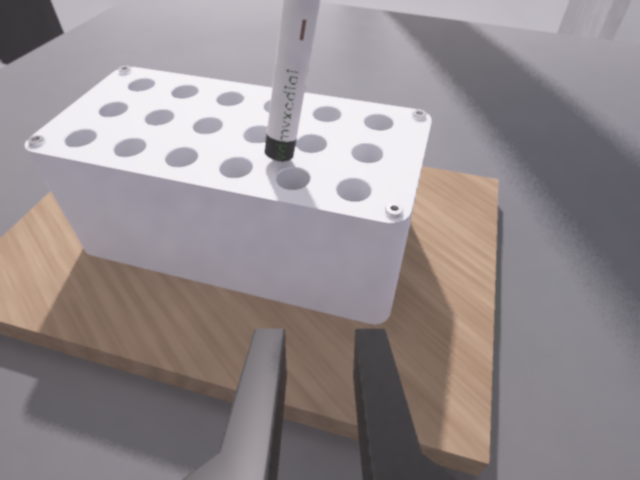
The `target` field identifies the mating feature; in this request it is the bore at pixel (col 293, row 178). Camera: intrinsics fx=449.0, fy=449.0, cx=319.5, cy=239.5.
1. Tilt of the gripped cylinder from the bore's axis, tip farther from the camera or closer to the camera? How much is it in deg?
closer, 10 degrees
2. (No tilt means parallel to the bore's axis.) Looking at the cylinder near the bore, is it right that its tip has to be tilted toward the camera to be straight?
No
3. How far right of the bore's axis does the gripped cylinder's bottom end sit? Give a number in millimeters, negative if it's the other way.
-5
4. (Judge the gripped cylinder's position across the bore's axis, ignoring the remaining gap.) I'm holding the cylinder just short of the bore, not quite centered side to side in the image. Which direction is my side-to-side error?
Leftward.
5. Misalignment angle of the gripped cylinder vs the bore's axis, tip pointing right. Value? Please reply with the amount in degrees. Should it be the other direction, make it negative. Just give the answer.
-12
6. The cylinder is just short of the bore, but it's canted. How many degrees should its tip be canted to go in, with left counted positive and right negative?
-12°
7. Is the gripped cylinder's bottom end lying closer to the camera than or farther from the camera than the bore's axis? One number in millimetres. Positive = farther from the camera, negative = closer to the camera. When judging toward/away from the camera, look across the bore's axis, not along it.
10
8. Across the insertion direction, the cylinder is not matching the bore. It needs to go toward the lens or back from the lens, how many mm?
Toward the lens, 10 mm.
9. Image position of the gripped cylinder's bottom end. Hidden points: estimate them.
x=278, y=155
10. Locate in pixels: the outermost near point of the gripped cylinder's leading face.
x=279, y=161
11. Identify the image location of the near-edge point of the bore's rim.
x=294, y=189
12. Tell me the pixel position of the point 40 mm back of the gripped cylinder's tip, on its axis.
x=295, y=42
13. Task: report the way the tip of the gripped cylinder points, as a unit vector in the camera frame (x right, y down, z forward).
[-0.19, 0.80, 0.57]
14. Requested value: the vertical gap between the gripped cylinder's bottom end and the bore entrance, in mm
3 mm
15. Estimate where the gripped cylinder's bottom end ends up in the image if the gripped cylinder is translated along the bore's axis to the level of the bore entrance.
x=279, y=162
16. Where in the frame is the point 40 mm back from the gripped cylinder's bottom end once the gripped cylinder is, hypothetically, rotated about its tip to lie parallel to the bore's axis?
x=270, y=48
